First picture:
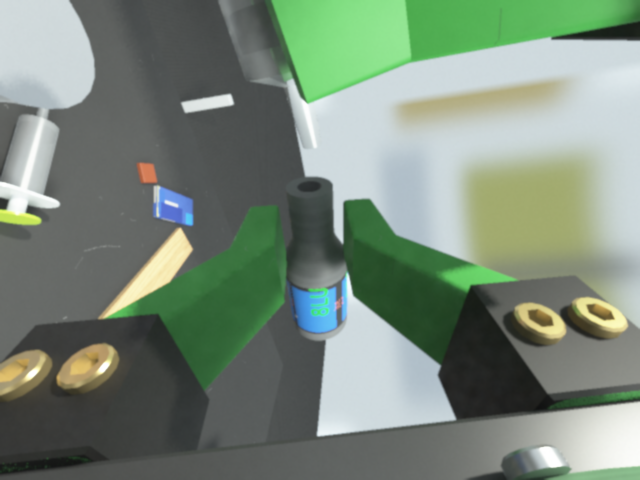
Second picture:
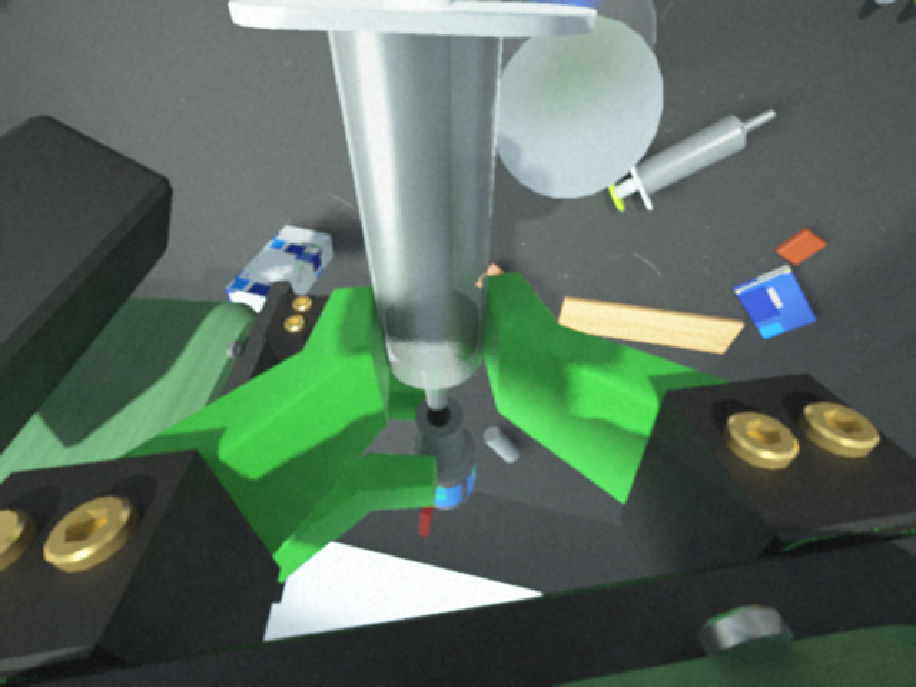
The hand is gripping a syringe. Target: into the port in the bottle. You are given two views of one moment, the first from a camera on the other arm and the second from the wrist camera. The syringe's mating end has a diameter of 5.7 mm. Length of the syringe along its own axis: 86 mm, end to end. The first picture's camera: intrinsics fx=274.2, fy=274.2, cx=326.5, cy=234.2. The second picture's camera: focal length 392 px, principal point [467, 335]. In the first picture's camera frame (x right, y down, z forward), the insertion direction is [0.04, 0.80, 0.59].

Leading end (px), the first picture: [312, 145]
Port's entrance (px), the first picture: [309, 186]
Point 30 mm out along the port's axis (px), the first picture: [297, 46]
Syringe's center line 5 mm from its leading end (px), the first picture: [307, 123]
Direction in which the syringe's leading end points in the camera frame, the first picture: [0.21, 0.78, 0.59]
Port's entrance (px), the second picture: [439, 415]
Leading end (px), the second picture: [437, 401]
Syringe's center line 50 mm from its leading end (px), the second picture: [425, 191]
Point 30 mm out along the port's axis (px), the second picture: [430, 347]
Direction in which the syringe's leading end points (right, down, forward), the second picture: [-0.02, 0.73, 0.68]
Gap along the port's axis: 10 mm
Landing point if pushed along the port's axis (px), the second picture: [439, 420]
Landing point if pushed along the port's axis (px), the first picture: [315, 185]
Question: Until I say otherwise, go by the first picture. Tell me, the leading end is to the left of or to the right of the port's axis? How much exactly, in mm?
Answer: Right, 2 mm
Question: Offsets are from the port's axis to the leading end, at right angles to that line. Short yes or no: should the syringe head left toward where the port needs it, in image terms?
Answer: Yes
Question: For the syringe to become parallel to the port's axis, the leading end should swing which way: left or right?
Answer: Left
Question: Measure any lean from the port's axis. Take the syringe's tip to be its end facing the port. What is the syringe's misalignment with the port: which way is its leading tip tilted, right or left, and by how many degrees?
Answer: Right, 10.2 degrees
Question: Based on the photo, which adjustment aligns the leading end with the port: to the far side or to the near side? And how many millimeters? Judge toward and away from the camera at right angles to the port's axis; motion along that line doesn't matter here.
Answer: 0 mm
